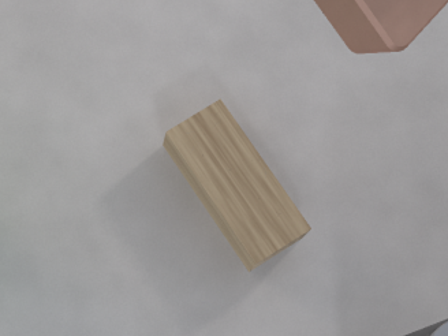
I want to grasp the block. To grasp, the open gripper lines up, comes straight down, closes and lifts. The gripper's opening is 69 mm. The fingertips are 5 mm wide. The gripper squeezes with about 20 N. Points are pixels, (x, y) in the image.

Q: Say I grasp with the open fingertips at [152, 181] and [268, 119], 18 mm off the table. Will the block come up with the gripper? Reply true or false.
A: true
